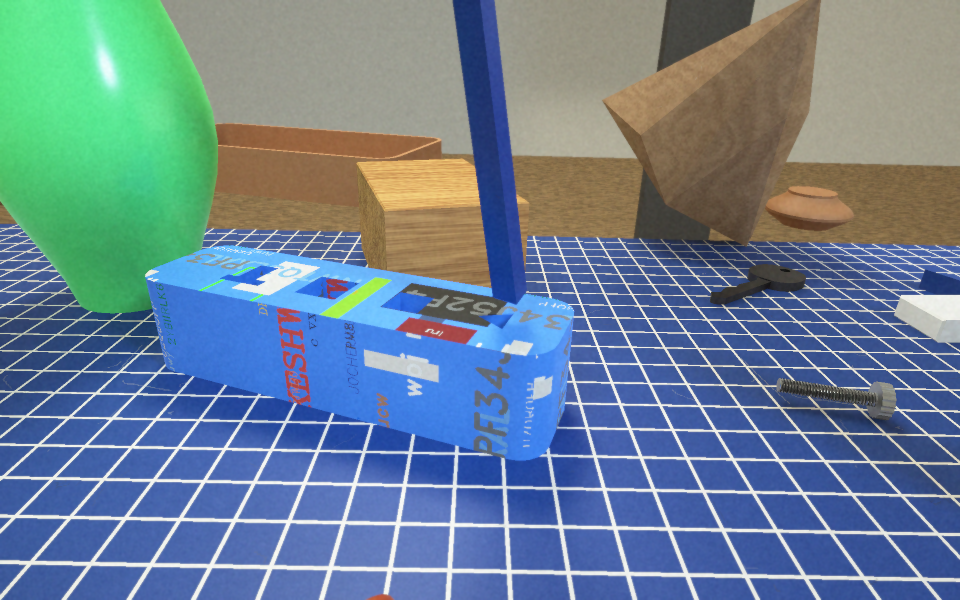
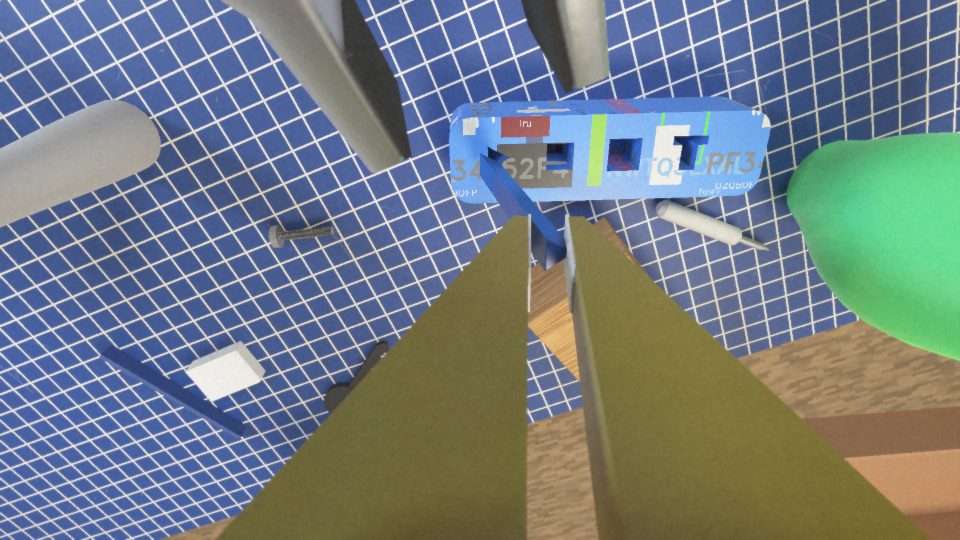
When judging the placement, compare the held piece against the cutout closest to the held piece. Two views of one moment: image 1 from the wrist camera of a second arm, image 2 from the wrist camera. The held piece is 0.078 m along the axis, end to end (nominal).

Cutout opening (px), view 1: [497, 318]
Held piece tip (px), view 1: [512, 298]
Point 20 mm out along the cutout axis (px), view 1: [500, 238]
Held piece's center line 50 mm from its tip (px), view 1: [484, 68]
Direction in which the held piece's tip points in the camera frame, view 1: [0.13, 0.92, 0.36]
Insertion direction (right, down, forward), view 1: [-0.02, 0.91, 0.40]
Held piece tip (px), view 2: [486, 163]
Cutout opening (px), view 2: [494, 158]
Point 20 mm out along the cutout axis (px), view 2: [498, 175]
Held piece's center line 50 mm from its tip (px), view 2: [523, 212]
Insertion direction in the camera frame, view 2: [-0.03, -0.47, 0.88]
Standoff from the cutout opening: 5.8 mm
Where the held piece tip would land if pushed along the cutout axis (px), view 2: [485, 159]
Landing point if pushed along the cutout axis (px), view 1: [511, 321]
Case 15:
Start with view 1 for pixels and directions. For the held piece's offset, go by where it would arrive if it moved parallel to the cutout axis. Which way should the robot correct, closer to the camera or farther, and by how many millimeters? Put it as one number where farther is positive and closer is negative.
+0.9 mm
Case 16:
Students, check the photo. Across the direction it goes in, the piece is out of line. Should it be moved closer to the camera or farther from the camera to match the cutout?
Farther
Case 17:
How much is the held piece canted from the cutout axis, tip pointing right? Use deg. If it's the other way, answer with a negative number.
9
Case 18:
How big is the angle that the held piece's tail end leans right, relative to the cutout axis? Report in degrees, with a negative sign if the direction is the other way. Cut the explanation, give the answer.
-9
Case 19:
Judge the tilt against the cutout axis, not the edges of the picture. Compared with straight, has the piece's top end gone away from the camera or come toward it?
Away
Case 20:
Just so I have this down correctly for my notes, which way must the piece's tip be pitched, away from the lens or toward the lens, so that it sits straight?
Away
